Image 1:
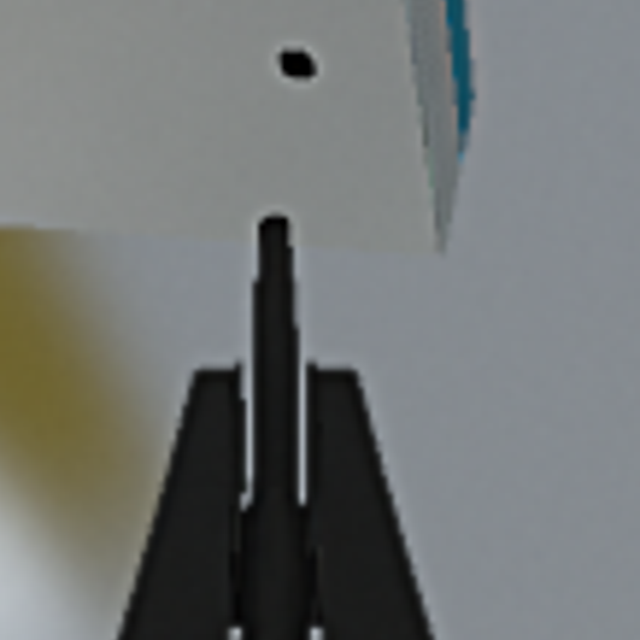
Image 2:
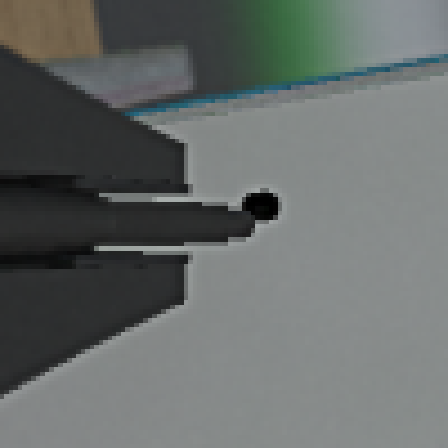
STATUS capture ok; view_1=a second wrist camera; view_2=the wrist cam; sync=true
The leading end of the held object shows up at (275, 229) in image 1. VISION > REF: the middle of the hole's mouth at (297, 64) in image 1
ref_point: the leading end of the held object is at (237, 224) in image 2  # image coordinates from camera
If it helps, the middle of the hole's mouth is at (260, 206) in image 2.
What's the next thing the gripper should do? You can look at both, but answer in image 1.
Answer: Swing the held object's rear end 9° left and 18° away from the camera, pivoting on its tip. Turn it 8° counterclockwise, as seen from its rear end. Move the held object 1.6 mm left and 0.6 mm away from the camera. Then slide it straight in.

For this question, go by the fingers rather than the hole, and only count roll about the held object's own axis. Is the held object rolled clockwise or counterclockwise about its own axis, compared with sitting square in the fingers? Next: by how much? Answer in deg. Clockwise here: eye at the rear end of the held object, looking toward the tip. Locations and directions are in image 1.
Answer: Unclear from this view: probably between 11° clockwise and 19° counterclockwise. A closer look or another angle would help.

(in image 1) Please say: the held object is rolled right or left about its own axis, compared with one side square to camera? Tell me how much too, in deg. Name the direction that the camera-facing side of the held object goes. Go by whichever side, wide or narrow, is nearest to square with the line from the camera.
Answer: Unclear from this view: probably between 19° left and 33° right. I'd look again from closer, or from another side.
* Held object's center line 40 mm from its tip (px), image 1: (275, 604)
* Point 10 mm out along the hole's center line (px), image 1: (275, 153)
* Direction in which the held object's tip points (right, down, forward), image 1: [0.02, -0.74, 0.67]
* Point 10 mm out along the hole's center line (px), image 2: (250, 224)
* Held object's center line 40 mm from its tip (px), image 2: (10, 221)
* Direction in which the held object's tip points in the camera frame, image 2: [0.52, 0.04, 0.85]
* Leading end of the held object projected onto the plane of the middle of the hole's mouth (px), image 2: (256, 192)
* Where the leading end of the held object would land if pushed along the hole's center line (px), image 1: (314, 64)

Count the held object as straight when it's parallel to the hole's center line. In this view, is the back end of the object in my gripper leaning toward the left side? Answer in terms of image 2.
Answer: Yes
